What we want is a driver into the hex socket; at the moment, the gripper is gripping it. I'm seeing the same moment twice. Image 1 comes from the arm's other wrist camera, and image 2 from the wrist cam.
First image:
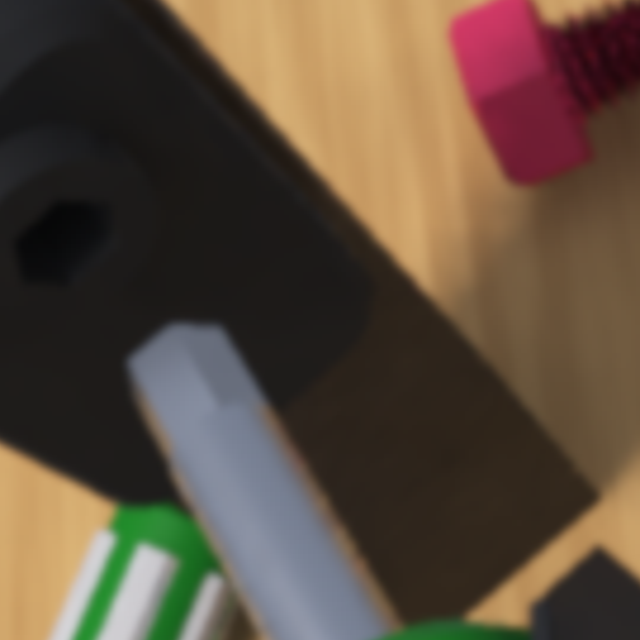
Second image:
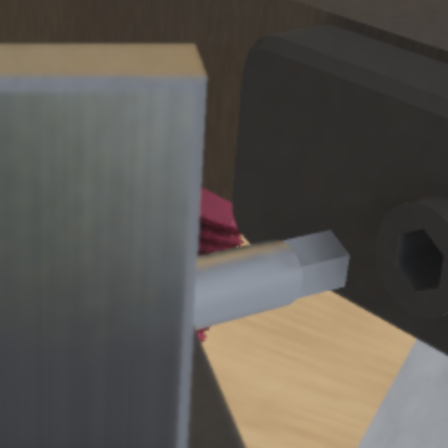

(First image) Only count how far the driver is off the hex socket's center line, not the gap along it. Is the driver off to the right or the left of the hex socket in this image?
The right

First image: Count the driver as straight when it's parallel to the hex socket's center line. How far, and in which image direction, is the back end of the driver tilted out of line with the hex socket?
5° to the left

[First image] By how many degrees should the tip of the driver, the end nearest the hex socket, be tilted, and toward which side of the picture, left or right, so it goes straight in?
5° to the left

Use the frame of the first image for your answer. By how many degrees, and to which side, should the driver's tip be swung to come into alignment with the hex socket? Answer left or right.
5 degrees, left

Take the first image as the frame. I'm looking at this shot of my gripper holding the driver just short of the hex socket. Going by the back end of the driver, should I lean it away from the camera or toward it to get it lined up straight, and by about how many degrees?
Away from the camera, 2°

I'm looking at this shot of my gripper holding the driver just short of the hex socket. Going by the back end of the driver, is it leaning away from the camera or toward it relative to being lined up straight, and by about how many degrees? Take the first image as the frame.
Toward the camera, 2°

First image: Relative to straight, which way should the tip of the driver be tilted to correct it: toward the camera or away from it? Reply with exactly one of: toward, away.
toward

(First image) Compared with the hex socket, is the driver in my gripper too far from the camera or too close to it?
It's too far from the camera.
